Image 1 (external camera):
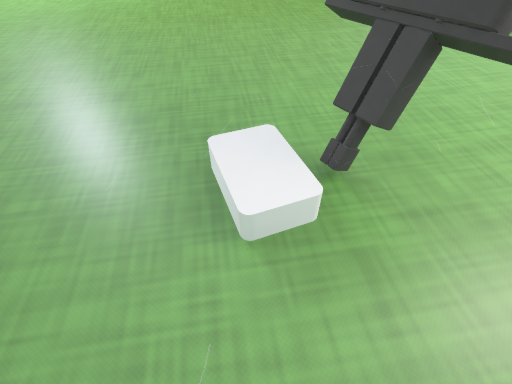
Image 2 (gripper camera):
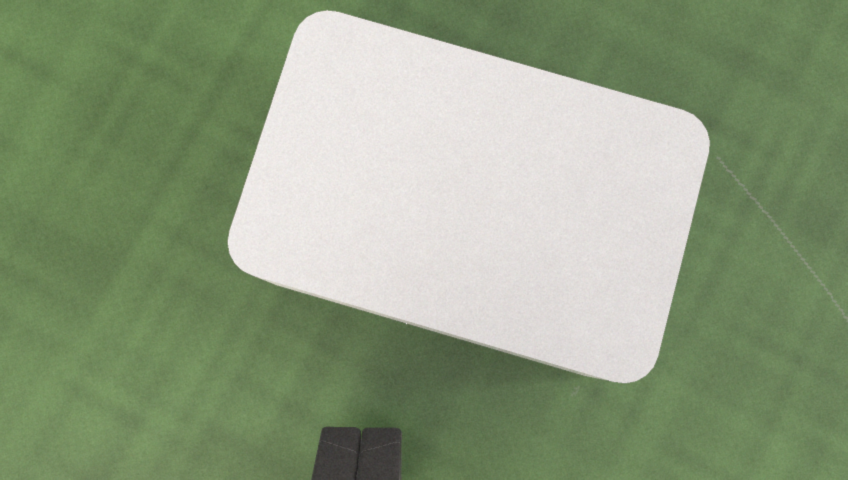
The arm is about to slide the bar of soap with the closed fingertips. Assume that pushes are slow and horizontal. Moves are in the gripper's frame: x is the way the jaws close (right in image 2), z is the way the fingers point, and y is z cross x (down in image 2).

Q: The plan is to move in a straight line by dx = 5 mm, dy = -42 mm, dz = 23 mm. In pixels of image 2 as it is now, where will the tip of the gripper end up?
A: (394, 224)

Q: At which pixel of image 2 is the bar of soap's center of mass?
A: (467, 202)

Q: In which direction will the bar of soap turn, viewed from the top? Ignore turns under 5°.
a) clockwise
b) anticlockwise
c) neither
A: a

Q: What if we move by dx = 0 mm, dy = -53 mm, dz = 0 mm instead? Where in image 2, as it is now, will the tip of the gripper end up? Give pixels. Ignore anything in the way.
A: (359, 206)

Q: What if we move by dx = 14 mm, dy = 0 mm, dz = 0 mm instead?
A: (435, 466)
